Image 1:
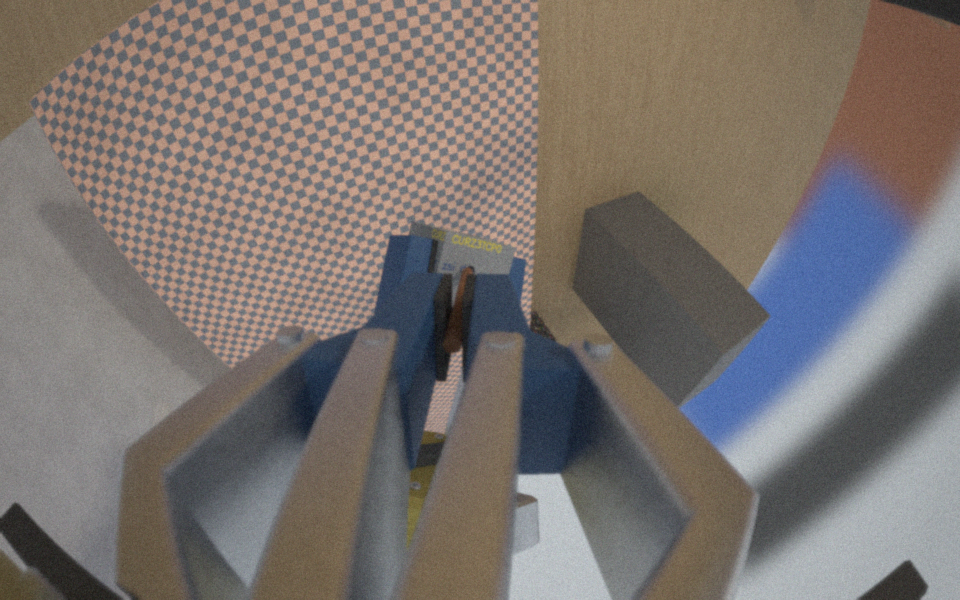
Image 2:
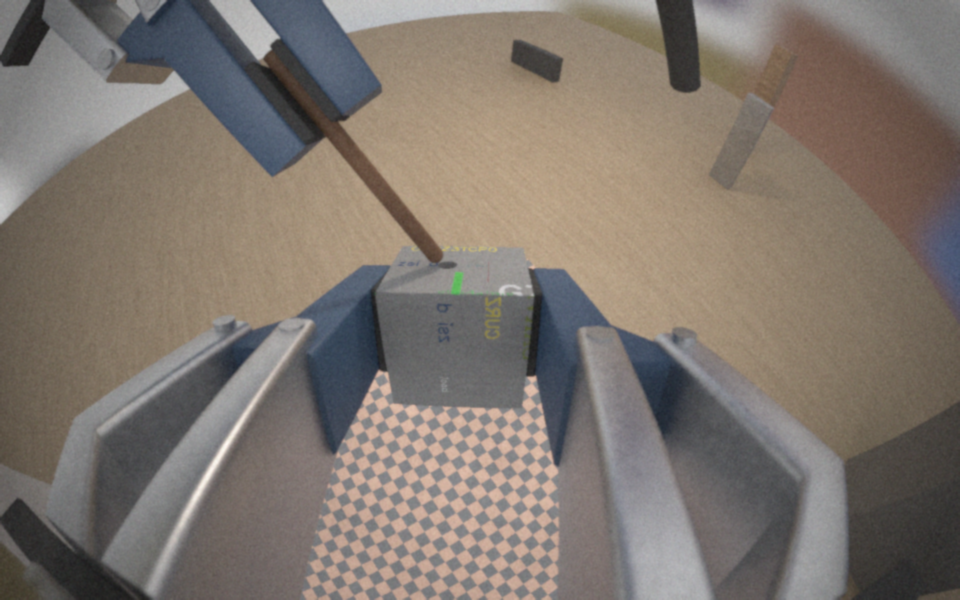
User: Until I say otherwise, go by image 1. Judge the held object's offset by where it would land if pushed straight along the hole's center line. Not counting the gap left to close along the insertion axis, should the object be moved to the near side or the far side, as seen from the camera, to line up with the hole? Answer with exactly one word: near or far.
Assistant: far

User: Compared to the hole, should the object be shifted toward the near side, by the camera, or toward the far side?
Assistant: Toward the far side, 1.9 mm.

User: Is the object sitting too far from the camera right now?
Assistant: No

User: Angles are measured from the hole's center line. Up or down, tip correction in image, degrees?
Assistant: Down 15°

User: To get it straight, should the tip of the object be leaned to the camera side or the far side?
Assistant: Lean it 31° to the camera side.

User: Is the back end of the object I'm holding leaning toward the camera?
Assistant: Yes.

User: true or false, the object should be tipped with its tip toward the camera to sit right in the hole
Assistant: true
